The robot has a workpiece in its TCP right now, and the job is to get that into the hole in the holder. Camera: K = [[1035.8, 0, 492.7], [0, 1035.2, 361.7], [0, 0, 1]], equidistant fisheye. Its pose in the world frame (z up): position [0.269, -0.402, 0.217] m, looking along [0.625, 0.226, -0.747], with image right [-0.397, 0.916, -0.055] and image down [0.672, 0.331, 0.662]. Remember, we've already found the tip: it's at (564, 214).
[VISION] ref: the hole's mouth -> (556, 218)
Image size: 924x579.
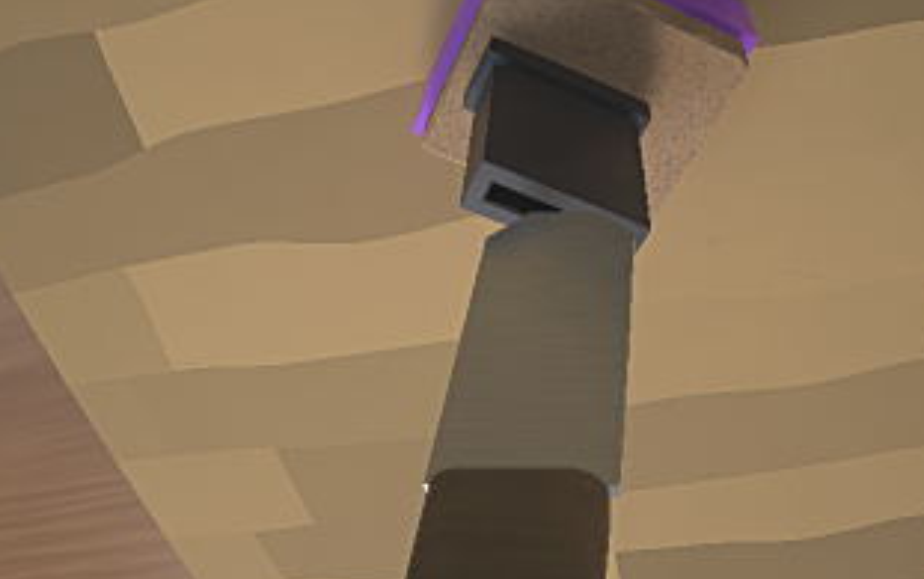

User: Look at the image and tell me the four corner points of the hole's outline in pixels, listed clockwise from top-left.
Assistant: (493, 183), (625, 237), (615, 251), (485, 199)
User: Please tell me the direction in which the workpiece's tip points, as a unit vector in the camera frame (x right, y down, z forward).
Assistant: [0.13, -0.64, 0.76]
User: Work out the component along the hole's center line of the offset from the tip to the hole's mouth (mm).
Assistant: 2.6 mm
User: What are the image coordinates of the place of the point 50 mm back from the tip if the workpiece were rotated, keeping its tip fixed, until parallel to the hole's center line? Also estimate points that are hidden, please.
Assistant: (563, 437)
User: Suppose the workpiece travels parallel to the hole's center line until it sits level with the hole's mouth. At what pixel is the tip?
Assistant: (564, 205)
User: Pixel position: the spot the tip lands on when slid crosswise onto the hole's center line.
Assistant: (556, 227)
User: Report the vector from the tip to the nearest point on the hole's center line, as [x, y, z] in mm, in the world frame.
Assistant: [2.8, -0.1, 0.0]
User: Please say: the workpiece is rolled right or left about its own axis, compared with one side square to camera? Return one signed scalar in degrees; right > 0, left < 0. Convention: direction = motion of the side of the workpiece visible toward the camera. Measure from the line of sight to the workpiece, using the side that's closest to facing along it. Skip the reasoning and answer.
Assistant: -12.3
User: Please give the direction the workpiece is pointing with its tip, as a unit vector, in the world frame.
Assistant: [-0.01, 0.08, -1.00]
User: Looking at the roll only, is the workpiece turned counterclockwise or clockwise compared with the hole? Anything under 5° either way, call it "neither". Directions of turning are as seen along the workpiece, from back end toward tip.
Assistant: Counterclockwise
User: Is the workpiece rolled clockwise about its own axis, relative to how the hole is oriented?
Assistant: No
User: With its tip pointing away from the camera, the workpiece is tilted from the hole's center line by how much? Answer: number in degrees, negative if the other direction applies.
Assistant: 1.4
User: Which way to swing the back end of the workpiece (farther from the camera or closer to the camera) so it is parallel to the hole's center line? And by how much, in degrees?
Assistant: Farther, 1.4°
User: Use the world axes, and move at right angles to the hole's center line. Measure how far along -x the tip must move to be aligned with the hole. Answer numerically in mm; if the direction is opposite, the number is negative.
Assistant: -2.8
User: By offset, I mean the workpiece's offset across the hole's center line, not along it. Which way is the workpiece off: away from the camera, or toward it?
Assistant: toward
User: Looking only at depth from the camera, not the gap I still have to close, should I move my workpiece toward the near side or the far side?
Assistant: Toward the far side.
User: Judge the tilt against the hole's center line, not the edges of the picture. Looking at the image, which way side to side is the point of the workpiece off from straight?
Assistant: Right
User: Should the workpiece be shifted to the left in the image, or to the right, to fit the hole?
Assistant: It should be shifted to the left.
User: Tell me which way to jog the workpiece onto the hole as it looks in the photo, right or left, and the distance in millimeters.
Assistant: Left, 1.3 millimeters
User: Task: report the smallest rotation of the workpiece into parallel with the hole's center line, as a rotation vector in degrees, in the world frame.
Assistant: [-5, -1, 0]
